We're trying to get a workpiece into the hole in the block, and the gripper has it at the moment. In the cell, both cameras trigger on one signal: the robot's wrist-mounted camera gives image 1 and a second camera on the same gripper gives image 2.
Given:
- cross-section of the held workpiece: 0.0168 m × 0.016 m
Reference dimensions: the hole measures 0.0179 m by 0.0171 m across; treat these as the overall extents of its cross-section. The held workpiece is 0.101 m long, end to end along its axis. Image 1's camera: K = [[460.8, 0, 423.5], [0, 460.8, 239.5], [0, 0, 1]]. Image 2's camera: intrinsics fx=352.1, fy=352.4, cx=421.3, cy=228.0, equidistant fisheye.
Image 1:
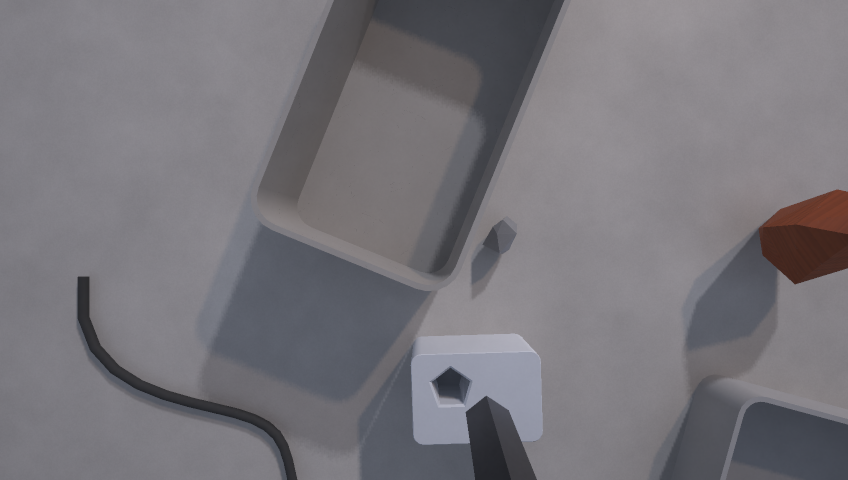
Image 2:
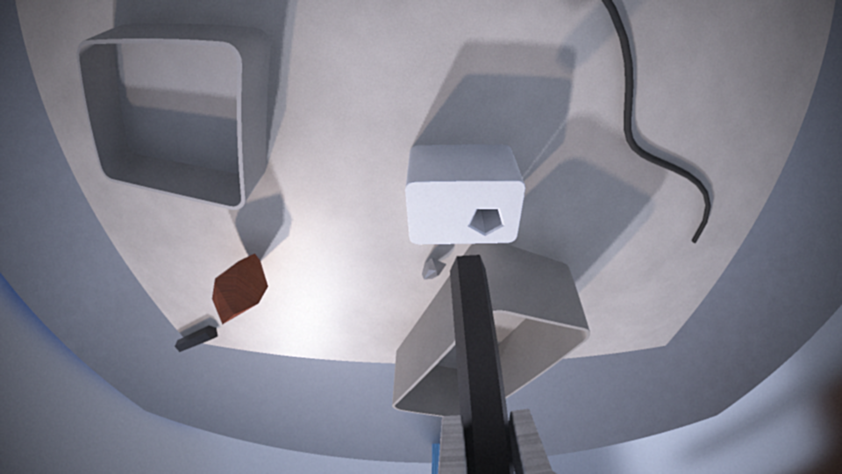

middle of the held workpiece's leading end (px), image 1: (487, 418)
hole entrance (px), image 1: (451, 388)
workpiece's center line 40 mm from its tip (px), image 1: (500, 467)
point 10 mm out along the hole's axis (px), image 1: (452, 396)
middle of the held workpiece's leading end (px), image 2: (467, 265)
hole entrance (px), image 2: (486, 221)
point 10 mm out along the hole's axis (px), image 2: (488, 234)
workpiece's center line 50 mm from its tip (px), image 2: (479, 365)
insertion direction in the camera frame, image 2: [0.02, -0.66, 0.75]
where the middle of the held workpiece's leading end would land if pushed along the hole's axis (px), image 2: (463, 220)
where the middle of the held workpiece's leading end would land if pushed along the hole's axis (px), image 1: (478, 390)
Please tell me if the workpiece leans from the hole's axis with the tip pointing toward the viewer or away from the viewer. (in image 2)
toward
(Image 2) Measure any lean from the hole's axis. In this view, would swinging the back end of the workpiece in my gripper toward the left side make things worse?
No
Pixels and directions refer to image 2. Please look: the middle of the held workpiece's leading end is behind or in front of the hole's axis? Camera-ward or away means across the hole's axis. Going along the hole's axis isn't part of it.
in front
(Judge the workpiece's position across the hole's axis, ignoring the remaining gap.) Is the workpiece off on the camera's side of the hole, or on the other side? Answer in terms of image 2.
the camera's side
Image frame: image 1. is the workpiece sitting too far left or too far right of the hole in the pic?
too far right
